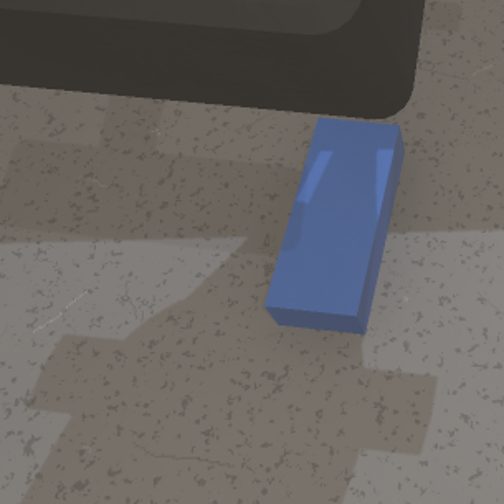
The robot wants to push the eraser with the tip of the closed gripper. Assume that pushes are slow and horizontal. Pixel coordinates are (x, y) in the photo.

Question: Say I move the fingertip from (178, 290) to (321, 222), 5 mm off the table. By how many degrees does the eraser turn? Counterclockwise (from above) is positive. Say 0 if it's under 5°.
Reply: 0
